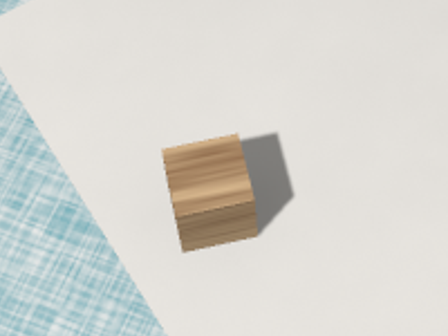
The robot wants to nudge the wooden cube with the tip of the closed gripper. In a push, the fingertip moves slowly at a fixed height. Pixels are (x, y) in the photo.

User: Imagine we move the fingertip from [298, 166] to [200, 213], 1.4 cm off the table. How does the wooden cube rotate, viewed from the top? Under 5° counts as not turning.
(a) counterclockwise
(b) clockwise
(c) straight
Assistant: b
